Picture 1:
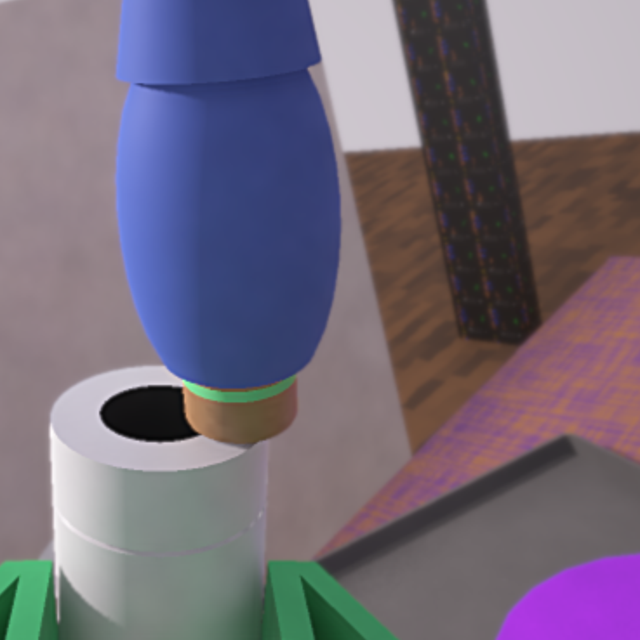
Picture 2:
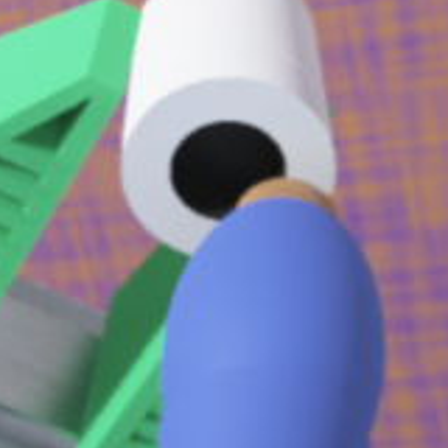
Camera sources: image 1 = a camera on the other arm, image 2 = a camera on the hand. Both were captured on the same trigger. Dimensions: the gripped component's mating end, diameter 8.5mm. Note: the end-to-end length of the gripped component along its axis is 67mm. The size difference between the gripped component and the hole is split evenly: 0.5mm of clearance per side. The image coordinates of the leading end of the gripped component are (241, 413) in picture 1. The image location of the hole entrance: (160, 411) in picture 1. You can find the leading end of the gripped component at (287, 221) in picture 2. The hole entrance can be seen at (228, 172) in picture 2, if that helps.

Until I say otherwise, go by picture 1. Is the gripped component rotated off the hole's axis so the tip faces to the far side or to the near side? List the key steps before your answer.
If it were straight, the gripped component would be seen about 62° from end-on
It's seen about 59° from end-on
Its tail end leans 62 - 59 = 3° to the near side, so its tip points to the far side
Answer: far side
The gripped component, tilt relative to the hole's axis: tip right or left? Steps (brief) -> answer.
Tip at (241, 413)
20 mm back along its center line: (224, 159)
If it were straight, that would be at (249, 155)
The difference has a component of 25.4 px left
At about 14.46 px/mm, that's 25.4 / 14.46 = 1.8 mm
Its tail end leans asin(1.8 / 20) = 5° that way, so its tip points right
Answer: right
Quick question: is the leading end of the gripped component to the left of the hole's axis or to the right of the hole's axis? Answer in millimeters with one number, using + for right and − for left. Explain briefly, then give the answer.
Tip at (241, 413), hole at (160, 411)
Gap along the axis ≈ 0.6 mm
Pushed straight in, it lands at (241, 420)
Its miss has a component of 81.8 px right
Scale that way ≈ 12.95 px/mm
Offset = 81.8 / 12.95 = 6.3 mm
Answer: +6.3
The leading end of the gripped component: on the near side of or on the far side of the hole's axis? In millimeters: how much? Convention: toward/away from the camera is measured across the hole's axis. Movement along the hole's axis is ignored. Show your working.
Picture 1: tip at (241, 413), hole at (160, 411)
Picture 2: tip at (287, 221), hole at (228, 172)
Let g be the gap along the axis, d the offset away from picture 1's camera, and s the offset to the right in picture 1
s ≈ 6.3 mm
In picture 1 it looks -0.1 mm out along the axis: 0.88 g + 0.47 d - 0.03 s = -0.1
In picture 2 it looks 4.0 mm out along the axis: 0.51 g - 0.72 d + 0.47 s = 4.0
Solving: g = 0.6 mm, d = -1.0 mm
Answer: 1.0 mm to the near side
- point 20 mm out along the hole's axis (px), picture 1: (160, 159)
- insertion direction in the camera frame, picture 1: [0.00, 0.97, 0.26]
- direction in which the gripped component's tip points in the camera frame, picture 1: [0.09, 0.95, 0.31]
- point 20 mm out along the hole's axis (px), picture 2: (231, 326)
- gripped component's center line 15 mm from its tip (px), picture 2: (275, 336)
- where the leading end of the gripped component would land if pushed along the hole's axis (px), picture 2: (287, 217)
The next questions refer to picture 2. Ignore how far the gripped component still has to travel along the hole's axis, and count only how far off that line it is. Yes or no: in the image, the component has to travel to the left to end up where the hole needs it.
Yes
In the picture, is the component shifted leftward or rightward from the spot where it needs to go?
It's shifted rightward.
